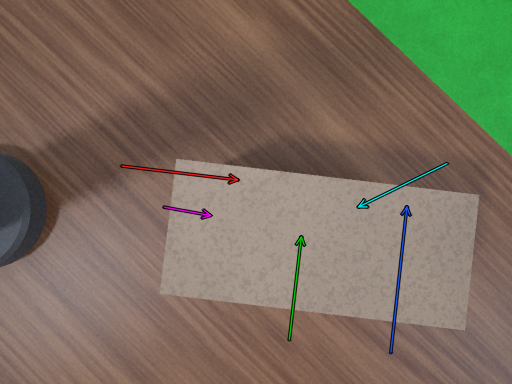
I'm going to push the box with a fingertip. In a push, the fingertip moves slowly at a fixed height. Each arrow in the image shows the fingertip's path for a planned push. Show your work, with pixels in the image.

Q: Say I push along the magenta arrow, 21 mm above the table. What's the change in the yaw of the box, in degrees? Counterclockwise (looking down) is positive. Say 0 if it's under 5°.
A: Center of mass: [306, 234]
Path: [163, 207] to [210, 215]
Looking along the push, its line passes 1 mm right of the center of mass.
That leaves almost no lever to turn it.
Answer: 0
